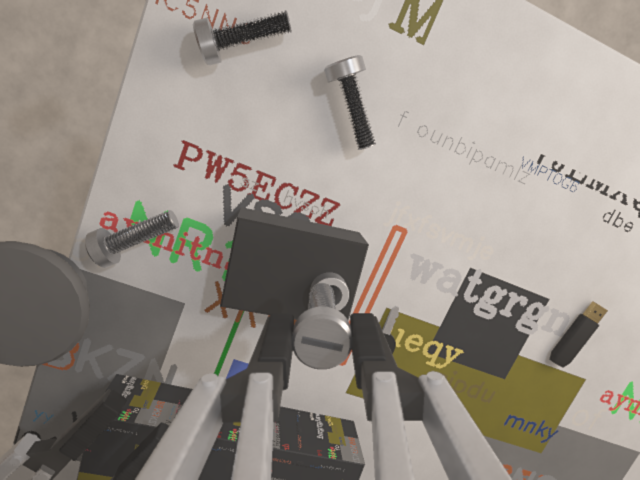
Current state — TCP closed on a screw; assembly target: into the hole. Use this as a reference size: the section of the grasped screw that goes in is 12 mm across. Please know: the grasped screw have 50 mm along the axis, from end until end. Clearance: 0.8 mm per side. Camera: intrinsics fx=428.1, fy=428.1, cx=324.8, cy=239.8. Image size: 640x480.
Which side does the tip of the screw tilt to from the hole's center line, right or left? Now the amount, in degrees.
Right, 5.3°
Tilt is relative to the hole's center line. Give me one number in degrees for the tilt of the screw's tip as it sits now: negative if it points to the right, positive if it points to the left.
-5.3°
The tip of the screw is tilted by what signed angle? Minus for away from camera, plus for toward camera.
-1.9°
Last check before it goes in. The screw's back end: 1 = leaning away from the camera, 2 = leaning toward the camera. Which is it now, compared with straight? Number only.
2
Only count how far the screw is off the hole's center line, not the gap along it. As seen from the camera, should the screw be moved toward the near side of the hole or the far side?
far
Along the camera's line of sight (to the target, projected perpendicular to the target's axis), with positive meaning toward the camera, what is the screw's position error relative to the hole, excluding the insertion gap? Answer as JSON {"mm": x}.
{"mm": 17.3}
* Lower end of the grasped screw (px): (321, 293)
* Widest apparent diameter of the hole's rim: 24 px
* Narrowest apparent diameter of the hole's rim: 22 px
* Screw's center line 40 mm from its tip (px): (322, 331)
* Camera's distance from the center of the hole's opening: 24.6 cm
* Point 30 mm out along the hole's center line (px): (337, 318)
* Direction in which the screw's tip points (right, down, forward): [-0.01, -0.25, 0.97]
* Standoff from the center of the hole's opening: 34.3 mm
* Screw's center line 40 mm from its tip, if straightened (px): (332, 332)
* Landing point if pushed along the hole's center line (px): (315, 270)
